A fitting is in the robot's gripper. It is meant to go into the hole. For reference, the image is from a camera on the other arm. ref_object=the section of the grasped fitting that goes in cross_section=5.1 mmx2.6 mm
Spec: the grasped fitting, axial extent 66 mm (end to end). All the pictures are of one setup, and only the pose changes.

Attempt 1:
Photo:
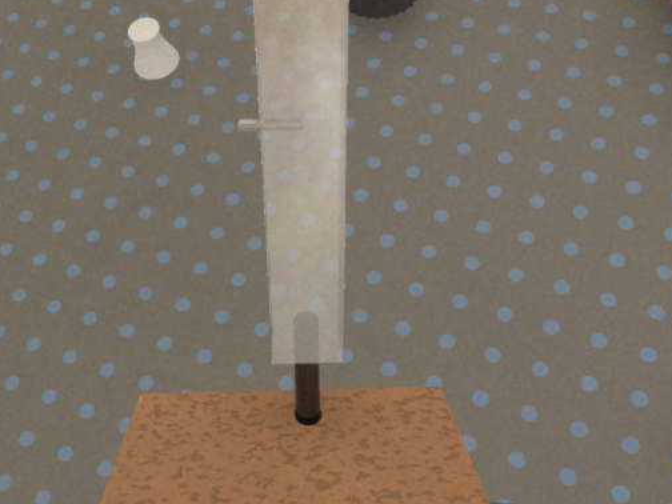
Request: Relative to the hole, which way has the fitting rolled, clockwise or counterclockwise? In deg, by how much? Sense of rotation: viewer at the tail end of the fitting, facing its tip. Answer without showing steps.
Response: 0.0°
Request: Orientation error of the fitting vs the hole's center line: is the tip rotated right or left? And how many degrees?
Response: 0.0°
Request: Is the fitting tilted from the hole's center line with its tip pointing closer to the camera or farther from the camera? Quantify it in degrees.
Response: 0.0°
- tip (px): x=307, y=407
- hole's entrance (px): x=308, y=413
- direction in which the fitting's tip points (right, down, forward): [0.02, 0.97, 0.23]

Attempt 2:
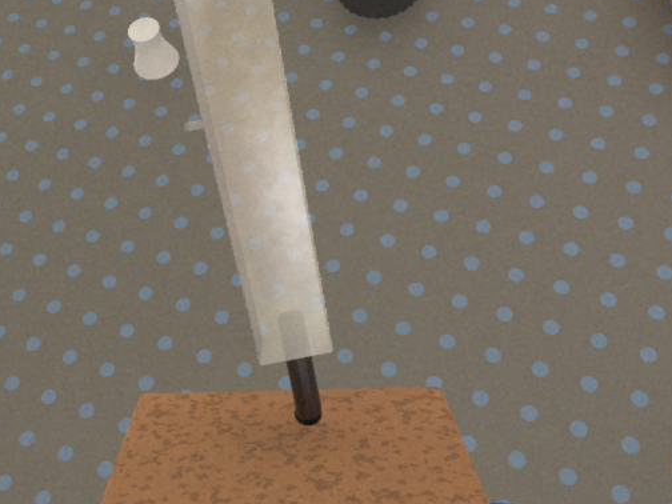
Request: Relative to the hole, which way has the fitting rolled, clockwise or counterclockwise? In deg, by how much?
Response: 0.1° clockwise
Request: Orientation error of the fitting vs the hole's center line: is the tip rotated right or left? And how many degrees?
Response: 10.0° right
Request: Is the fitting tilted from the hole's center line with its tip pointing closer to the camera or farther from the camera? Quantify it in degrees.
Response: 5.4° closer
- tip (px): x=309, y=410
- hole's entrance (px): x=308, y=413
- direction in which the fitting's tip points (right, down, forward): [0.19, 0.97, 0.14]
